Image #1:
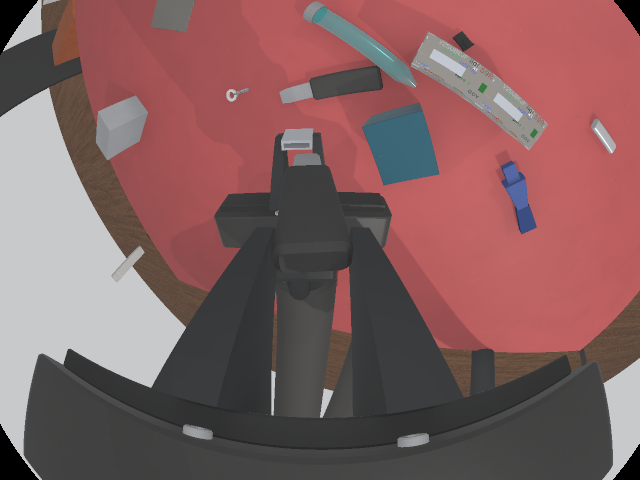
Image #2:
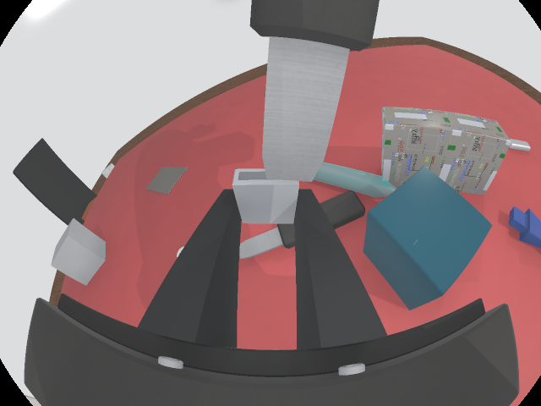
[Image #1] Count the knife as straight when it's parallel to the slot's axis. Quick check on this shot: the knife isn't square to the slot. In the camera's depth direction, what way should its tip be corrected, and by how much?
Toward the camera, 9.4°
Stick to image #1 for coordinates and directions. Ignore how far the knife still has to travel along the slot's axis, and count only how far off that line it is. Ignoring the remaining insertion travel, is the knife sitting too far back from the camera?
Yes.
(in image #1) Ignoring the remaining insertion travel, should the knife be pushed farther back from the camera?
No.
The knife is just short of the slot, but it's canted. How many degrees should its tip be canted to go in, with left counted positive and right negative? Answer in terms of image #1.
-2.6°
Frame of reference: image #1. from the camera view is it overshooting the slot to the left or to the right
to the right
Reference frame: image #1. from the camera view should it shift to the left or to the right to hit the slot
to the left
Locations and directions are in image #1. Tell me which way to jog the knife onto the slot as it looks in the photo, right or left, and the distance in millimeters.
Left, 7.8 millimeters
